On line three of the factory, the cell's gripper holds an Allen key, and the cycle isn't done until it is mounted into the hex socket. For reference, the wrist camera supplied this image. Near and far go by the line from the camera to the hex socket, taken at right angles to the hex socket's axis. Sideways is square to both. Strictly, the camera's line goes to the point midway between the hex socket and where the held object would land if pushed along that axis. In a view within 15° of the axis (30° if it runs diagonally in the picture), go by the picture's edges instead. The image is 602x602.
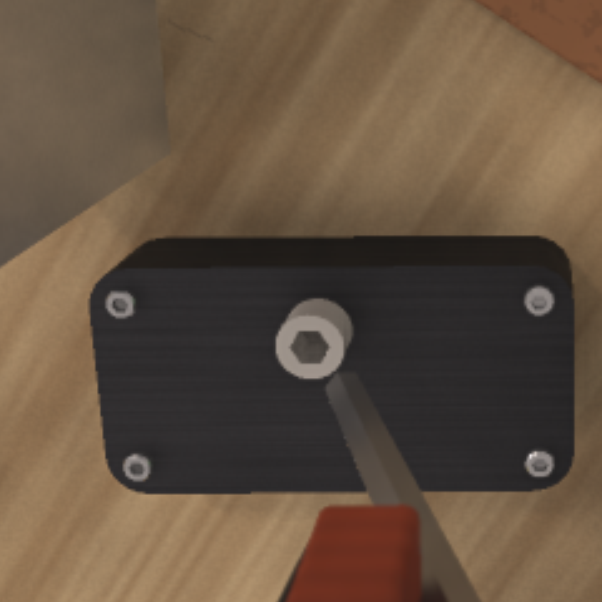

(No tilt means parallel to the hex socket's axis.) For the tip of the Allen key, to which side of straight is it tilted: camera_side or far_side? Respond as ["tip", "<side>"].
["tip", "far_side"]

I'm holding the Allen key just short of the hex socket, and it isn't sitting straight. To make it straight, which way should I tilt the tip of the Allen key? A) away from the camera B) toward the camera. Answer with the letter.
B

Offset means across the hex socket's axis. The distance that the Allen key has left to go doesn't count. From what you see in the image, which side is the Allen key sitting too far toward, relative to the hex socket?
The right

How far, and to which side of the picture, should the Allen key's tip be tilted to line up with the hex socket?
13° to the right

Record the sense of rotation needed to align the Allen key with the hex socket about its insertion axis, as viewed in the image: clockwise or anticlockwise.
anticlockwise

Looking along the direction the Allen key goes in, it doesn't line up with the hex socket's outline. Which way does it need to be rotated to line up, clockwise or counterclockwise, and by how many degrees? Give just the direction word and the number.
counterclockwise 12
